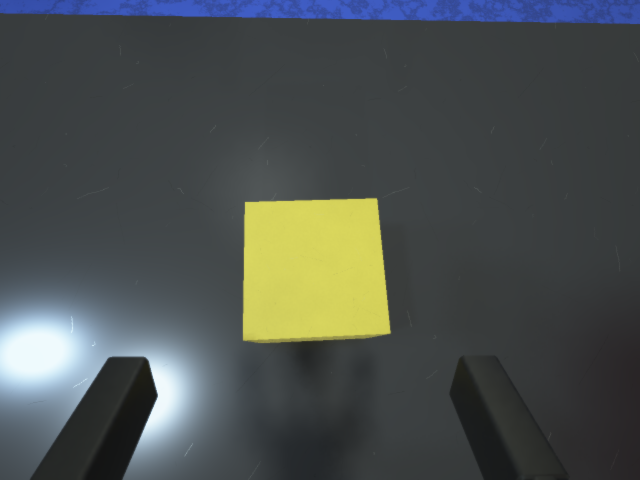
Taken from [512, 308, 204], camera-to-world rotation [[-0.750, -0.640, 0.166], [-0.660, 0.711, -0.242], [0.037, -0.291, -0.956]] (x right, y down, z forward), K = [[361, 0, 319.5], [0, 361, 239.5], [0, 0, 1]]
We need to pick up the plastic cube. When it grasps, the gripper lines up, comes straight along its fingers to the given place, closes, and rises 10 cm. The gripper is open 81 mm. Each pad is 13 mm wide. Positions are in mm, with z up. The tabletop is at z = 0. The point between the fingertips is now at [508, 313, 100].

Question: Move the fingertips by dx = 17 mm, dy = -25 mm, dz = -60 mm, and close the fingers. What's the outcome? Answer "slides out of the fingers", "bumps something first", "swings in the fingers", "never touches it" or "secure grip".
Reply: secure grip

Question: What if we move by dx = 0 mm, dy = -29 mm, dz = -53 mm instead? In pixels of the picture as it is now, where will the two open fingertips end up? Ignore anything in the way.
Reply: [256, 314] and [443, 314]

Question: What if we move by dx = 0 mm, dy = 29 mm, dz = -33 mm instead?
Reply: [127, 438] and [368, 435]

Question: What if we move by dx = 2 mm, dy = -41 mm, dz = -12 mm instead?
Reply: [260, 270] and [503, 271]

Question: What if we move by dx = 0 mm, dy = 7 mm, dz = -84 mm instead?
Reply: [212, 376] and [378, 375]
